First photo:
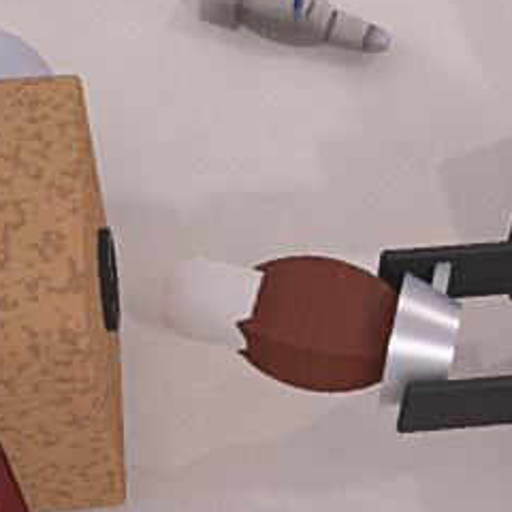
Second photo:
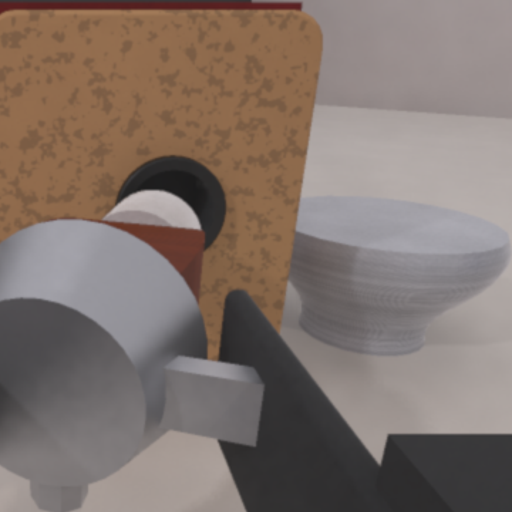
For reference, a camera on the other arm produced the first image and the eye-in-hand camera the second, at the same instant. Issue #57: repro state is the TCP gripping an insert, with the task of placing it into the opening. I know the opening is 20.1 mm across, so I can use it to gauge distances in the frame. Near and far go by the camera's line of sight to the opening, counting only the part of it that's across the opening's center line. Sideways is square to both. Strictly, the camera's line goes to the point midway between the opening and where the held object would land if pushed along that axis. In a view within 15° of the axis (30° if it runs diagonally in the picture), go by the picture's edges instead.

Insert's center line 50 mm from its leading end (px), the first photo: (369, 335)

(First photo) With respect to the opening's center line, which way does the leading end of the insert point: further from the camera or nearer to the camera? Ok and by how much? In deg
Further, 12 deg
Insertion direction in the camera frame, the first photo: [-0.99, 0.08, -0.07]
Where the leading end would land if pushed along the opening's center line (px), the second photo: (148, 215)
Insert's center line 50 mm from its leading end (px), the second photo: (90, 325)
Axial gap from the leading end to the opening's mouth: 13.0 mm
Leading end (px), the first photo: (169, 293)
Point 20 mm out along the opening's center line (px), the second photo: (188, 239)
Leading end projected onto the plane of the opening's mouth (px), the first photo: (115, 297)
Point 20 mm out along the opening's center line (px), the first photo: (196, 273)

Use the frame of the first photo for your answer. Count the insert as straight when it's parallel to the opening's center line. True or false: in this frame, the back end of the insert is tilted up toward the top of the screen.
False

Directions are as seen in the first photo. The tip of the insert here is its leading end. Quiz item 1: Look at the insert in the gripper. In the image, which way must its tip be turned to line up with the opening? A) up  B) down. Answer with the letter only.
B
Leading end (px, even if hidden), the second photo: (157, 231)
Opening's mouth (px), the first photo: (114, 279)

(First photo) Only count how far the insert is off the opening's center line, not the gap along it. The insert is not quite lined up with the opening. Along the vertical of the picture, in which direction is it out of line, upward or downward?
Downward
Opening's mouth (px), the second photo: (171, 213)

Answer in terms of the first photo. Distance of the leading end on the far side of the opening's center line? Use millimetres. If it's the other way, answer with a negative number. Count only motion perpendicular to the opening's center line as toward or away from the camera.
-2.5
